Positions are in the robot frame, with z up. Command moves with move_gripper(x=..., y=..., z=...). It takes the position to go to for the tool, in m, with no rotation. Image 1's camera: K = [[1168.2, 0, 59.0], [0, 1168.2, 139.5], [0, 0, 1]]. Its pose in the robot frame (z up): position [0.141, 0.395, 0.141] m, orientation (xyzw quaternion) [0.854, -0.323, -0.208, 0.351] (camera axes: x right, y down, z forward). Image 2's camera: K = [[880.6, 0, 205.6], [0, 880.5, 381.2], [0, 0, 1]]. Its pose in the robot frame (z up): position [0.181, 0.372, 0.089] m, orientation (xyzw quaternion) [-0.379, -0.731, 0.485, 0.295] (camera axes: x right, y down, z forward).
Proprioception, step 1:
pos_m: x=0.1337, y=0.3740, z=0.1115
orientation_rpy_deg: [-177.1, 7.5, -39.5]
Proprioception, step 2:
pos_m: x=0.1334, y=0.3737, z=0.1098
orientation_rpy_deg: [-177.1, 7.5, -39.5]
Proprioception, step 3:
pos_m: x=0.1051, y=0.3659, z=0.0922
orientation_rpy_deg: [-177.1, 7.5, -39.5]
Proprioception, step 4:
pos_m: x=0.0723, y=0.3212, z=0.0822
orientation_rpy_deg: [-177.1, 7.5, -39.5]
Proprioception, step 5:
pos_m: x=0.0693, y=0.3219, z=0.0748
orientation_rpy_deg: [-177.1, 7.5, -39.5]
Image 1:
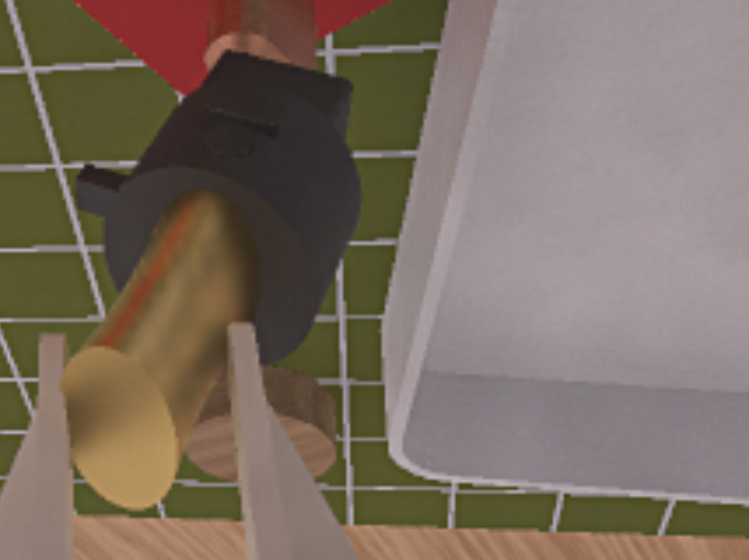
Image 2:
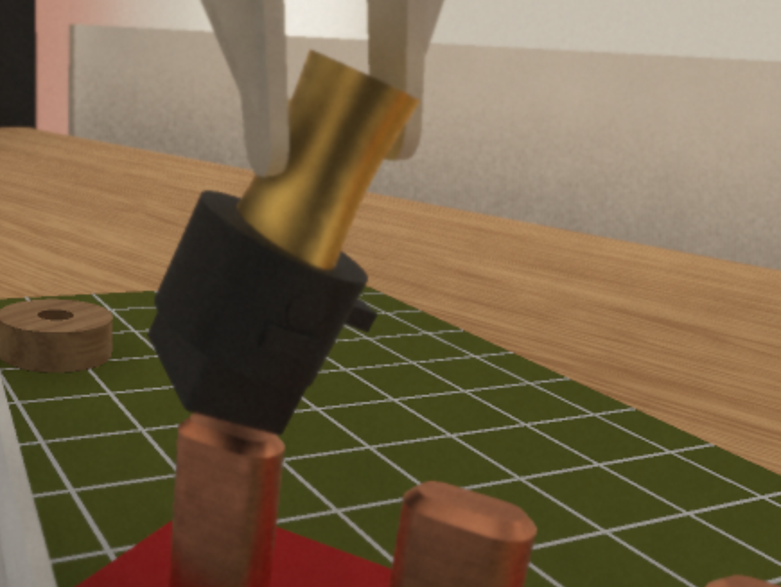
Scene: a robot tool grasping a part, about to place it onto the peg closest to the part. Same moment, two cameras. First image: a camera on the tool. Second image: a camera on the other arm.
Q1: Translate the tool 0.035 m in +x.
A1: move_gripper(x=0.1043, y=0.3219, z=0.0748)
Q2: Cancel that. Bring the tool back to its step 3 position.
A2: move_gripper(x=0.1051, y=0.3659, z=0.0922)
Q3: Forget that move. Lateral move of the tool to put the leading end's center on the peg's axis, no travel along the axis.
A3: move_gripper(x=0.0697, y=0.3262, z=0.0748)
